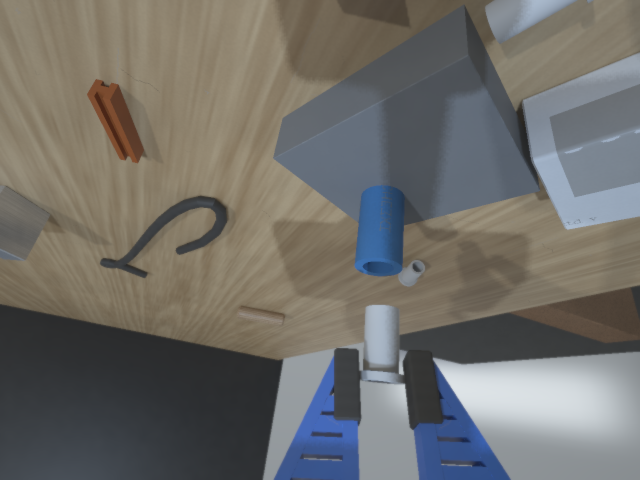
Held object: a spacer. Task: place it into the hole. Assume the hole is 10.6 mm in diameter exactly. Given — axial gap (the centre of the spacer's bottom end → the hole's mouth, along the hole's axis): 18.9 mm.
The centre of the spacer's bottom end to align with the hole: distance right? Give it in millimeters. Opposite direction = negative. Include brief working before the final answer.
Tip at (382, 309), hole at (378, 267)
Gap along the axis ≈ 18.9 mm
Pushed straight in, it lands at (385, 249)
Its miss has a component of 6.3 px right
Scale that way ≈ 3.13 px/mm
Offset = 6.3 / 3.13 = 2.0 mm
Final answer: -2.0

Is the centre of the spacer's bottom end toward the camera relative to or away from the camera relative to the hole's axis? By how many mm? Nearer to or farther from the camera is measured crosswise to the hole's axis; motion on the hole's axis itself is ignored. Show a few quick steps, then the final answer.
Tip at (382, 309), hole at (378, 267)
Gap along the axis ≈ 18.9 mm
Pushed straight in, it lands at (385, 249)
Its miss has a component of 19.0 px toward the camera
Scale that way ≈ 1.25 px/mm
Offset = 19.0 / 1.25 = 15.2 mm
Final answer: Toward, 15.2 mm

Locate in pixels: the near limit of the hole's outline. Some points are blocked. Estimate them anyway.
(378, 261)

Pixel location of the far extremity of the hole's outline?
(377, 273)

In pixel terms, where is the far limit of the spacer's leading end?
(381, 313)

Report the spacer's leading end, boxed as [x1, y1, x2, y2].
[365, 304, 399, 313]

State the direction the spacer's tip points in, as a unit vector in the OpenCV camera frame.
[0.10, -0.91, 0.41]

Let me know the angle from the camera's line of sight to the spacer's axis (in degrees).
76 degrees

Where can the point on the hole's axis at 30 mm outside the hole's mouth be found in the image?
(372, 357)
